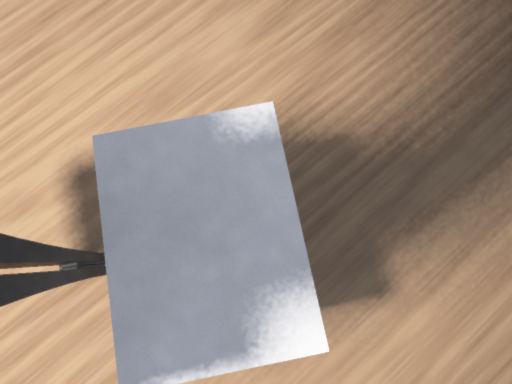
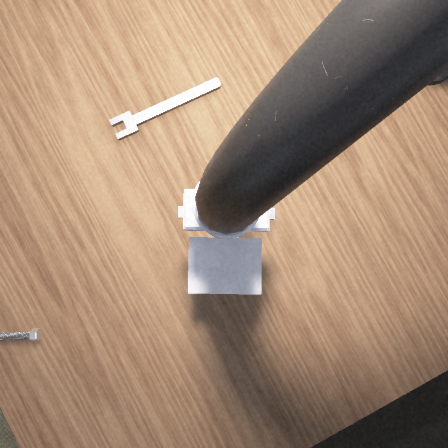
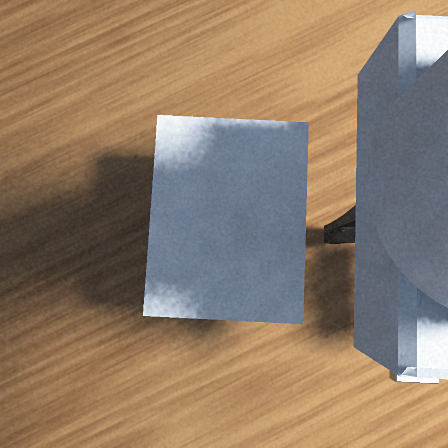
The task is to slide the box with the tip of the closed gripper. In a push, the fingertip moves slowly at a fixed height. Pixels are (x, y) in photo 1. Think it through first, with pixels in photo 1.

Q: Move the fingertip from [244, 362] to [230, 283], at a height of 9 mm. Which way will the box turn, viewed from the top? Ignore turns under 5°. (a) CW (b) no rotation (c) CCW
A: Center of mass: [215, 240]
Looking along the push, its line passes 1 mm right of the center of mass.
That leaves almost no lever to turn it.
Answer: b
